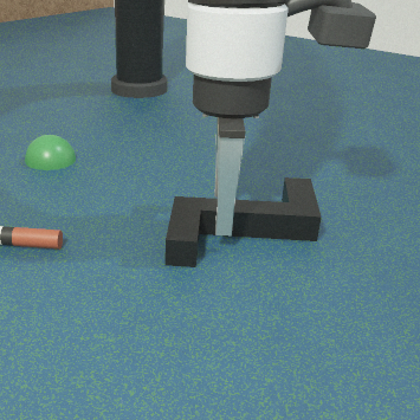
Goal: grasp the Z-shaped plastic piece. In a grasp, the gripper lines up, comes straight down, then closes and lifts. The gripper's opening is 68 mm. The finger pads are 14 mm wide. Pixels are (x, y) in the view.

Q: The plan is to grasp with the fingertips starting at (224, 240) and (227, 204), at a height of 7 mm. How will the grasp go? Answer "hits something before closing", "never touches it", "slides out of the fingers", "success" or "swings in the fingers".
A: success
